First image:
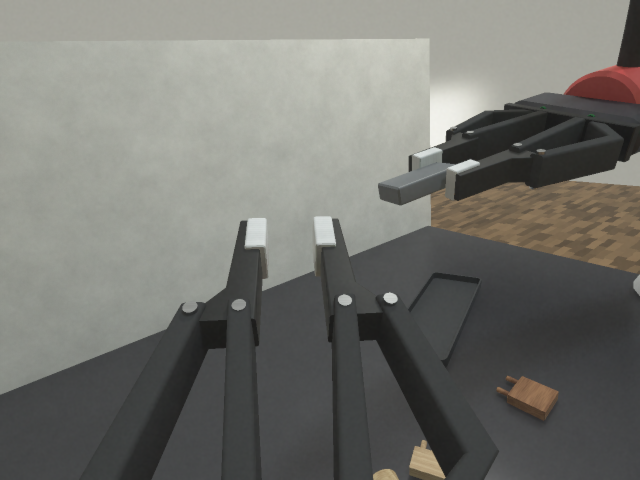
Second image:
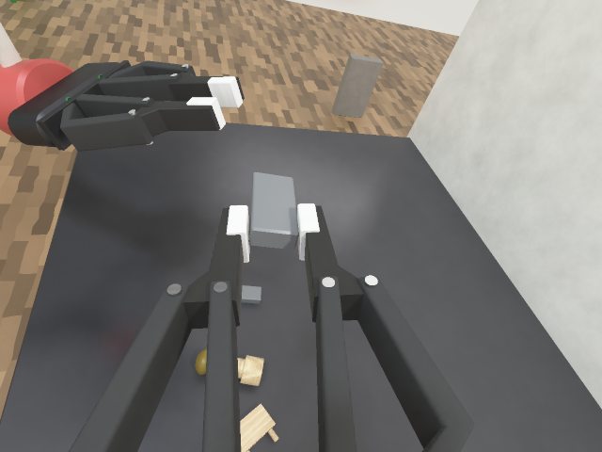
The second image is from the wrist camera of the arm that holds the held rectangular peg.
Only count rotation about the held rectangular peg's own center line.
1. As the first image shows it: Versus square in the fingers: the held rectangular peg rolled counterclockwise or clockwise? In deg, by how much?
counterclockwise, 11°
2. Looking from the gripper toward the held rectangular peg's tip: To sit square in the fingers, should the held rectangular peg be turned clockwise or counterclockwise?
counterclockwise
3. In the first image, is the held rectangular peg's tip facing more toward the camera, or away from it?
toward
